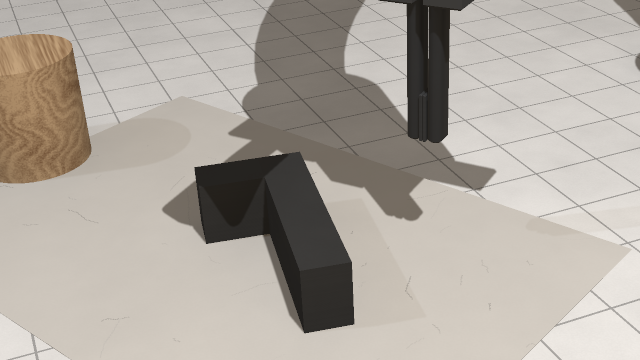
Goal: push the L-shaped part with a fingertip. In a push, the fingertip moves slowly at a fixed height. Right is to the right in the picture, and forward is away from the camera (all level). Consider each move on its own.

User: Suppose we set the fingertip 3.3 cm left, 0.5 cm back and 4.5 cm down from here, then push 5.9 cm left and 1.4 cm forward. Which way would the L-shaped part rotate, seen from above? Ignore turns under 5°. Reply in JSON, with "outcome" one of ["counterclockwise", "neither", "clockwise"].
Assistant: {"outcome": "counterclockwise"}

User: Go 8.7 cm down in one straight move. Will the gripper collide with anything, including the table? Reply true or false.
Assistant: true

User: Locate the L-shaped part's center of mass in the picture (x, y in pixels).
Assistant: [284, 226]

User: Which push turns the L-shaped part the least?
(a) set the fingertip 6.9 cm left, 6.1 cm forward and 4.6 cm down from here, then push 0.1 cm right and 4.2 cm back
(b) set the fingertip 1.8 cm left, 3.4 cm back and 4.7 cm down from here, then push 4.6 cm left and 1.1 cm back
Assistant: (a)

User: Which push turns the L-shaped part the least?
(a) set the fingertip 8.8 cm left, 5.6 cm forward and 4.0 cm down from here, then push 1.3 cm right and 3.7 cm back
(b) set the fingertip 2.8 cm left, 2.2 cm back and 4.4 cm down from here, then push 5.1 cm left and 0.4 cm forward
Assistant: (a)

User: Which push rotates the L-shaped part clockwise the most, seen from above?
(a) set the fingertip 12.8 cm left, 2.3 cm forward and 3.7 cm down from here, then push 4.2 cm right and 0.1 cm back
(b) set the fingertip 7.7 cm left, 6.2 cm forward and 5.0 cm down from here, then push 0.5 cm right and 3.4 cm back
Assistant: (a)
